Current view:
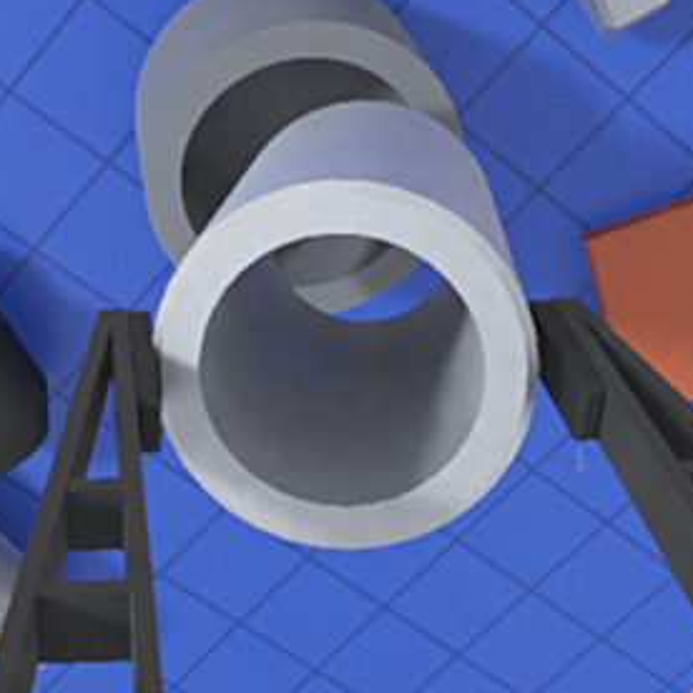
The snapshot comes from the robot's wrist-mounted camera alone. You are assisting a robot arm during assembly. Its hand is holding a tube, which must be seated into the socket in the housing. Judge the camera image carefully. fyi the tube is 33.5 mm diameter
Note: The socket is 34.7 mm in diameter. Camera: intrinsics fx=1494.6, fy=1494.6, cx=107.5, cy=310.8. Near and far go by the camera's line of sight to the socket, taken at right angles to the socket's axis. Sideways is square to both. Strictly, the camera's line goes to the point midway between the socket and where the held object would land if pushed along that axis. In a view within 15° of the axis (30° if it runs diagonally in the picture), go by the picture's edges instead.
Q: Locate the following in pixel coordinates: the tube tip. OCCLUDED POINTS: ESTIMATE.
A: [363, 229]

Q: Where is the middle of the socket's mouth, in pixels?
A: [304, 176]

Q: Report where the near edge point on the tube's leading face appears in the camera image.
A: [319, 109]

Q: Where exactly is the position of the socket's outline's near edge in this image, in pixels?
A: [259, 68]

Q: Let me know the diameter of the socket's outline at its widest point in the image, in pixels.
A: 251

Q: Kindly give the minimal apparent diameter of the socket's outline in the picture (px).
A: 225

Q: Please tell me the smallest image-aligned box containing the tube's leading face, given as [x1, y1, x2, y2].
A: [236, 101, 494, 351]

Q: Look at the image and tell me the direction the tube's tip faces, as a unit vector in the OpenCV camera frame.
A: [0.19, -0.23, 0.95]

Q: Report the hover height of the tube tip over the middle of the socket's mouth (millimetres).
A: 15.4

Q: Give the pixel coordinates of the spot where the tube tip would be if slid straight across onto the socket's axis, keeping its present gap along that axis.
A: [321, 222]

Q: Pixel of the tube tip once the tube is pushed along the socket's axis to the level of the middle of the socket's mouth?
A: [343, 182]

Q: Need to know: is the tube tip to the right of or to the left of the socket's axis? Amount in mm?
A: 4.7 mm right

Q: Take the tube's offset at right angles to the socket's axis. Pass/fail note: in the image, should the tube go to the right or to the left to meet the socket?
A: To the left

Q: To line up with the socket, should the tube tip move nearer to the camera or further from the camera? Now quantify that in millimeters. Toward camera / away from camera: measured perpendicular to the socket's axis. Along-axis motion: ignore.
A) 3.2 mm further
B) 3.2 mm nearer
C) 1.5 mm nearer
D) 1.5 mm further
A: B

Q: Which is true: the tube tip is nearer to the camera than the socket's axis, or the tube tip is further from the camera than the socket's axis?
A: further

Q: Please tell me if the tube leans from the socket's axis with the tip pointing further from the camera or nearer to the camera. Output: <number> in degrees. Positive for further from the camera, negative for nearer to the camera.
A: +18

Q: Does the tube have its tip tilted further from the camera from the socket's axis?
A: yes

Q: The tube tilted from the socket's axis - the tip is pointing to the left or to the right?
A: right

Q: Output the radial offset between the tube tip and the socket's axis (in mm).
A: 5.7
